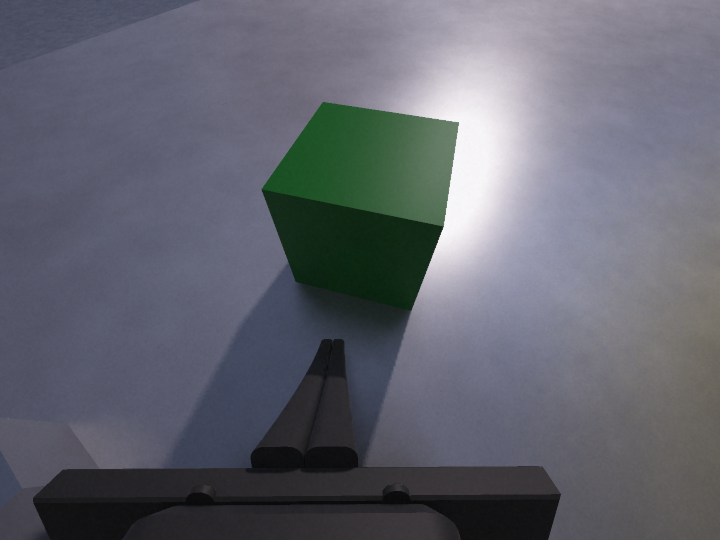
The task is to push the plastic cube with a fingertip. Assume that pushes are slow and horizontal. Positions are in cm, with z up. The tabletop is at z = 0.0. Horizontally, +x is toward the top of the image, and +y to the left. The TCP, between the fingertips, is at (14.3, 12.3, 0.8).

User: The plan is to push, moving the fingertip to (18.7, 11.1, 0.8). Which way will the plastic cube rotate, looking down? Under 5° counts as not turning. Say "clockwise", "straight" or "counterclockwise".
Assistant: straight

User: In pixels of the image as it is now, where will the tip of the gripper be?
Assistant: (361, 256)

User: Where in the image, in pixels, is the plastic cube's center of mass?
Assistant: (368, 210)

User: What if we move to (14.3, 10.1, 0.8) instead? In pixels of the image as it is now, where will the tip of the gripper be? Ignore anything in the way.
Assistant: (385, 343)
